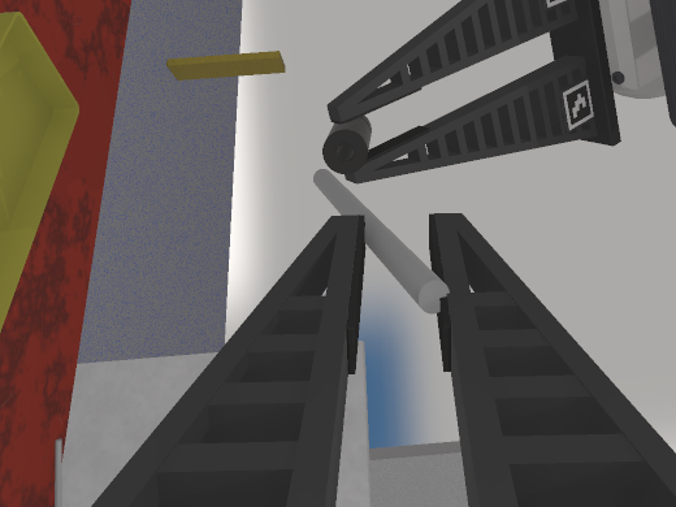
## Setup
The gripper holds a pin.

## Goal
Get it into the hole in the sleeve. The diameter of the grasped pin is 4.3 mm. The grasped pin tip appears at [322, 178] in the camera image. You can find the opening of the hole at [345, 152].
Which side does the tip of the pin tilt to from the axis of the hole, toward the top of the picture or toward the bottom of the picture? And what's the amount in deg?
down, 2°
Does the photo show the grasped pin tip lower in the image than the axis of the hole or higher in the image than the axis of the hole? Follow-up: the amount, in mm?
higher, 1.0 mm
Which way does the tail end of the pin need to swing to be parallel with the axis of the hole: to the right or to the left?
left
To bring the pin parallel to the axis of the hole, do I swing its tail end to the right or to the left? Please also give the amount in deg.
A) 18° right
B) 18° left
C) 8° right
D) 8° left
B
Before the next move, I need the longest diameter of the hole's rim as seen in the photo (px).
17 px
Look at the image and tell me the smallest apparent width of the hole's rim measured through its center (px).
16 px
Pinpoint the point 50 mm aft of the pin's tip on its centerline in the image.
[392, 252]
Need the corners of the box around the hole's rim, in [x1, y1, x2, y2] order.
[336, 144, 353, 160]
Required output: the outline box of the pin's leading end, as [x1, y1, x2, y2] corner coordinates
[313, 168, 331, 187]
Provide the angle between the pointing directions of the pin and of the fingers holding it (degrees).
20°
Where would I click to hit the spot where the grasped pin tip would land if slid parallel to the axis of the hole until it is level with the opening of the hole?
[334, 148]
